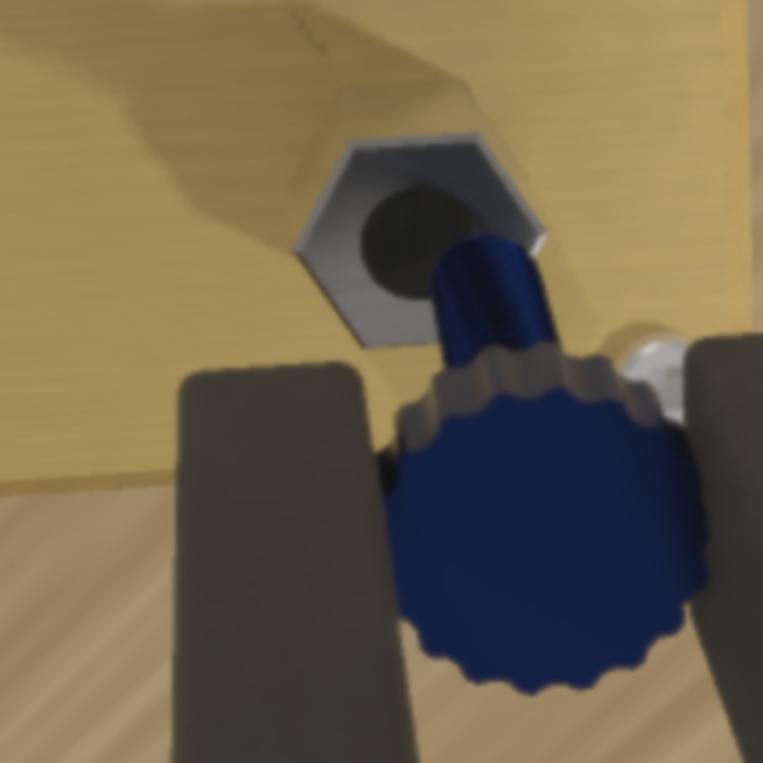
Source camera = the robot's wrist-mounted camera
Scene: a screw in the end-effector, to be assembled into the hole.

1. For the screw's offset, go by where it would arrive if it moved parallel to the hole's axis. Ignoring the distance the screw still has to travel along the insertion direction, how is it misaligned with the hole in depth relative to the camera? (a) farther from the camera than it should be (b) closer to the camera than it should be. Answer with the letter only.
a
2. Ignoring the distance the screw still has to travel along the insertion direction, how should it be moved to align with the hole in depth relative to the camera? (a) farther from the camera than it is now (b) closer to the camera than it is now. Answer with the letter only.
b
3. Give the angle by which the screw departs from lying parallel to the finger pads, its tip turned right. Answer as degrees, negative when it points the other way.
1
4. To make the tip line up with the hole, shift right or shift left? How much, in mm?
2.8 mm left
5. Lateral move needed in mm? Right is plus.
-2.8 mm
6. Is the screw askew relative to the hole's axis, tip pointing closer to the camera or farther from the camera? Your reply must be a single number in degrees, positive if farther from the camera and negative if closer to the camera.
-1
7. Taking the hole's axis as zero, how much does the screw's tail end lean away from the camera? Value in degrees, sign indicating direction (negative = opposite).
1
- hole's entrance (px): (420, 244)
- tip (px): (485, 284)
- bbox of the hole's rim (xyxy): [359, 186, 480, 301]
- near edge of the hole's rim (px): (405, 188)
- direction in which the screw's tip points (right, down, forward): [0.03, -0.30, 0.95]
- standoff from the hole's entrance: 2.6 mm
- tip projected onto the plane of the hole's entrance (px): (481, 268)
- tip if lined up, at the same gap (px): (423, 260)
